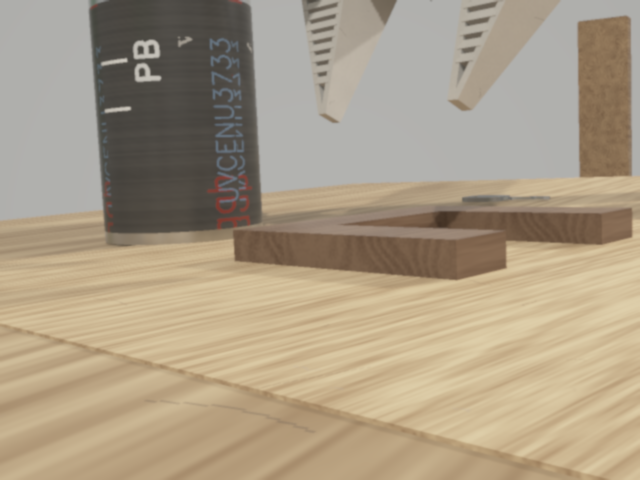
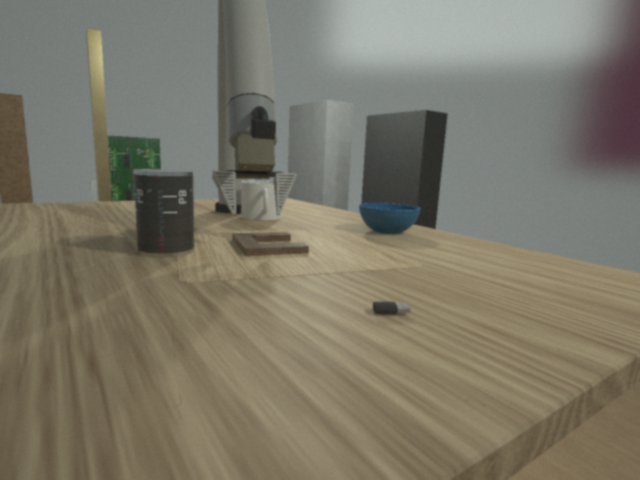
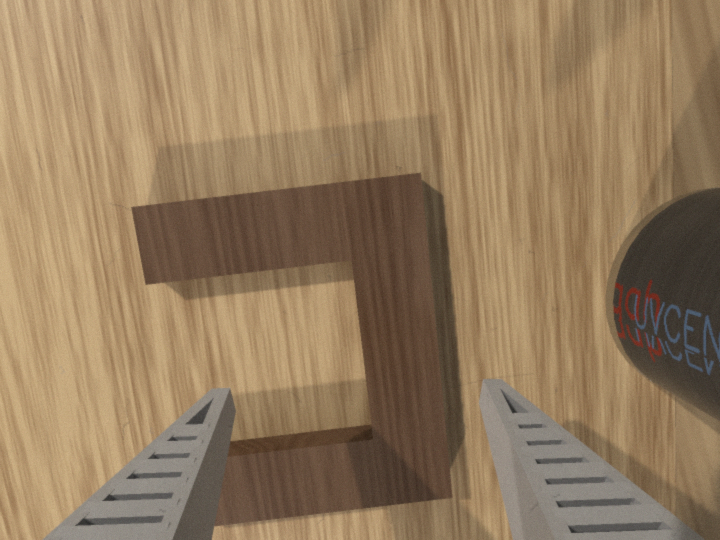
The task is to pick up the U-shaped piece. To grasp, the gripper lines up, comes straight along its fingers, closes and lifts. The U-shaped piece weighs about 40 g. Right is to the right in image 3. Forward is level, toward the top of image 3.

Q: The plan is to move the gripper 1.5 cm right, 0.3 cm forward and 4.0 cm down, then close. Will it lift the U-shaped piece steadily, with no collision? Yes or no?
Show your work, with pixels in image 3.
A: Open fingertips: (310, 338) and (492, 332)
Their height above the table: 0.9 cm
Way in: clear.
The fingers overlap it by 0.4 cm from their tips.
Width at the pads: 2.5 cm
Once gripped, the pads press on it about 5° from head-on.
Weight: about 40 g
Center of mass: (326, 351)
The pads can hold that.
Answer: Yes

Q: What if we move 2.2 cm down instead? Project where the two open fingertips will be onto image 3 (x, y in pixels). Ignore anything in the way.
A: (251, 368) and (458, 361)

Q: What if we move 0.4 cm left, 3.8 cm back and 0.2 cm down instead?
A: (226, 533) and (459, 524)

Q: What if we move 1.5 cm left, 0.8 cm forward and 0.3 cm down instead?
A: (176, 362) and (420, 354)

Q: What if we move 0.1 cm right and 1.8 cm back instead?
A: (238, 468) and (480, 460)
